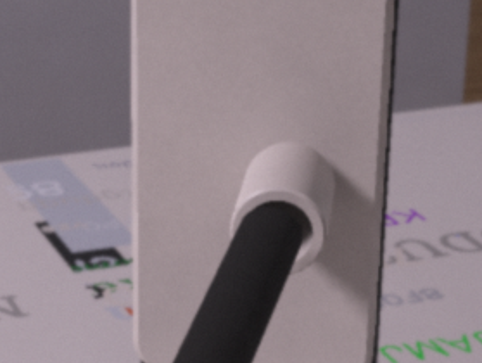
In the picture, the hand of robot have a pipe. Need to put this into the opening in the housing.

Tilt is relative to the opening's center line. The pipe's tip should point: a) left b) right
a
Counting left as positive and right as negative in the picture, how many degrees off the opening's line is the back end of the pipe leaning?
6°
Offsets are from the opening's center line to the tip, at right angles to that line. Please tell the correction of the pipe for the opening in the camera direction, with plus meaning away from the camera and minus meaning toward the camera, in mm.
+2 mm
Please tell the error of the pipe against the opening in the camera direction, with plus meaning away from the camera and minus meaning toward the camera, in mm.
-2 mm
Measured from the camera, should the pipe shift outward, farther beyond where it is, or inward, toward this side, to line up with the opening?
Outward
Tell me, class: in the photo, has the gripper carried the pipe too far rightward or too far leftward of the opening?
It has carried it too far leftward.
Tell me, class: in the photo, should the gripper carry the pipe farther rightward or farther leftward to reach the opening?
It should carry it farther rightward.
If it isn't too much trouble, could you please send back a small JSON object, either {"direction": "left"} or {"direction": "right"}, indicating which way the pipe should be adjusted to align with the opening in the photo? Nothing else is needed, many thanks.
{"direction": "right"}
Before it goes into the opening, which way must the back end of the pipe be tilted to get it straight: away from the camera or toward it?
The back end must be tilted 12° toward the camera.
